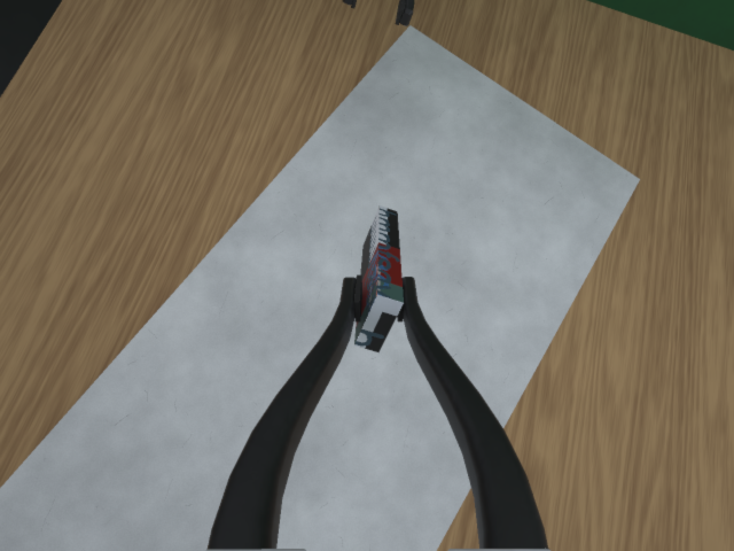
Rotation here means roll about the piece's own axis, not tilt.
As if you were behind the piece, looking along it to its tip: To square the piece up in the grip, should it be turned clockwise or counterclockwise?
counterclockwise
